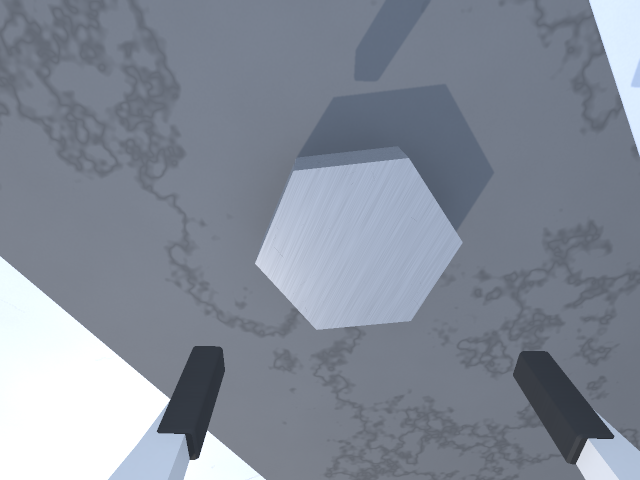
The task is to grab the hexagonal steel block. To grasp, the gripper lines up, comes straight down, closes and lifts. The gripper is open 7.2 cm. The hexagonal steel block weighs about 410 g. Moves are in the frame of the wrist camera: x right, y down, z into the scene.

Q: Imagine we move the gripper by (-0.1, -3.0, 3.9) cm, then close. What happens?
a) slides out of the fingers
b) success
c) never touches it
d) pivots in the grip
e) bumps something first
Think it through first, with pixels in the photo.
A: Open fingertips: (251, 239) and (456, 243)
Their height above the table: 0.9 cm
Way in: clear.
The fingers overlap it by 0.8 cm from their tips.
Width at the pads: 6.6 cm
Once gripped, the pads press on it about 20° from head-on.
Weight: about 410 g
Center of mass: (355, 241), 0.2 cm horizontally from the middle of where it's gripped
The pads can hold that.
Answer: b

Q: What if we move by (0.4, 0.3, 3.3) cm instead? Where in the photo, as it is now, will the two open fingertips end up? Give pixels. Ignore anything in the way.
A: (261, 335) and (476, 339)
